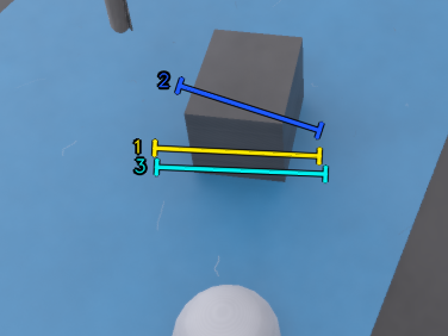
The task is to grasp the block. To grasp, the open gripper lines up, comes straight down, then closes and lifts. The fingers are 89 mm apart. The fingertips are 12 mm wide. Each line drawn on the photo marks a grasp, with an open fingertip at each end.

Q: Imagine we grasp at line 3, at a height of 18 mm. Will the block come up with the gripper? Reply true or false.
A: false
